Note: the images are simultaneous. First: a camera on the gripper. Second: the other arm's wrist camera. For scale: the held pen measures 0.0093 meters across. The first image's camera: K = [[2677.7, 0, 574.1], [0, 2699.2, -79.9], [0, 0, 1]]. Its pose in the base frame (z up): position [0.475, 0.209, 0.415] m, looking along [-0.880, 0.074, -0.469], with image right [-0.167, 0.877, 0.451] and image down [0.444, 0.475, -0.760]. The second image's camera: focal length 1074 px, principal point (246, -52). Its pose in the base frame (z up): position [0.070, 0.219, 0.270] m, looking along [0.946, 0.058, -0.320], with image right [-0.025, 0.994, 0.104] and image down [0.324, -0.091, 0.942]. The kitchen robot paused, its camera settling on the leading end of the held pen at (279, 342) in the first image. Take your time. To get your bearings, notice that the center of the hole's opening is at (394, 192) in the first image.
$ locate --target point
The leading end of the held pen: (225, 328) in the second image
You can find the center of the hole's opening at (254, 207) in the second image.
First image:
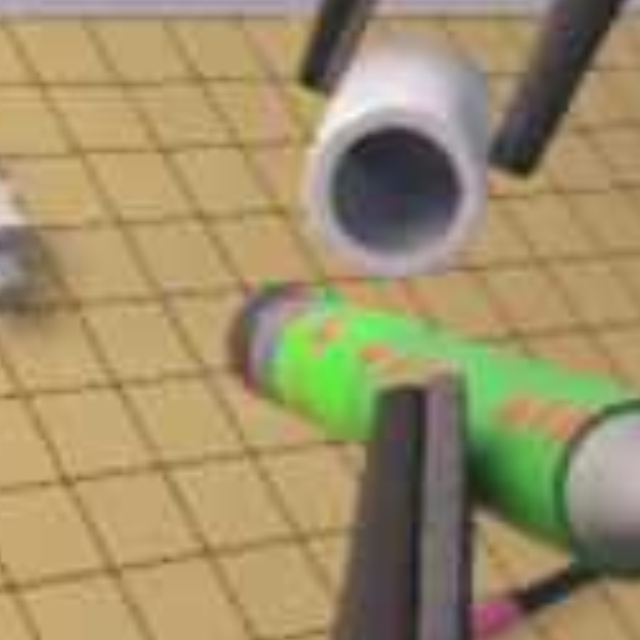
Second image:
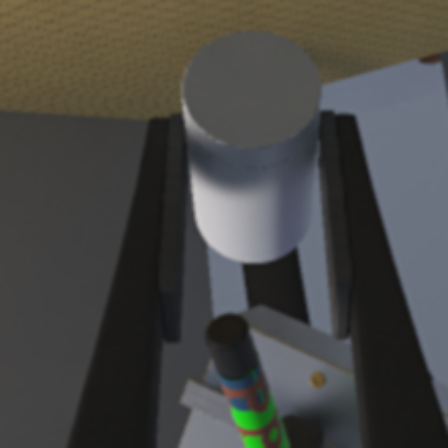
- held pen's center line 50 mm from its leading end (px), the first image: (436, 407)
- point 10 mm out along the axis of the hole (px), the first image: (389, 215)
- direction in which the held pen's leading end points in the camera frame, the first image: [-0.31, 0.06, 0.95]
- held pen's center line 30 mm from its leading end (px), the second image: (257, 418)
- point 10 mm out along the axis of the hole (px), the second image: (254, 235)
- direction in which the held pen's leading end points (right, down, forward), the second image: [-0.22, -0.82, -0.52]
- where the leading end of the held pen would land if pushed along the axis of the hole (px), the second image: (215, 198)
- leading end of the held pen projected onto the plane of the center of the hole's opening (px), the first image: (333, 183)
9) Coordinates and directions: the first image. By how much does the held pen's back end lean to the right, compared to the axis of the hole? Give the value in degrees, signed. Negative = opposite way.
18
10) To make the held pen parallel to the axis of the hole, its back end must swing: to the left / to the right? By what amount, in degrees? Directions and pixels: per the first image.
left, 18 degrees
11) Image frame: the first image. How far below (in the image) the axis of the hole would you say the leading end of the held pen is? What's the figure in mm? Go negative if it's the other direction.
-1
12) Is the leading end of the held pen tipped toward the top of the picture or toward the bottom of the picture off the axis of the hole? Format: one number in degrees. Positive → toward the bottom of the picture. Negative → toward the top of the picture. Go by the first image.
11
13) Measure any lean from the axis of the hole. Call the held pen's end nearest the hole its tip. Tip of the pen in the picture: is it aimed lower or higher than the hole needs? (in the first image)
lower
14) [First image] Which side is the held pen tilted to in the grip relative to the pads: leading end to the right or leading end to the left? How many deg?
left, 18 degrees
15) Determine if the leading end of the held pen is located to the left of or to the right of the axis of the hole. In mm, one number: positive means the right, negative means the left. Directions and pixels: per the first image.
-6
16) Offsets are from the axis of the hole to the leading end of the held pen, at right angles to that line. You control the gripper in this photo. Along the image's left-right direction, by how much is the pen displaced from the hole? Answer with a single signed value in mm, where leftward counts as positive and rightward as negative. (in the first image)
+6 mm
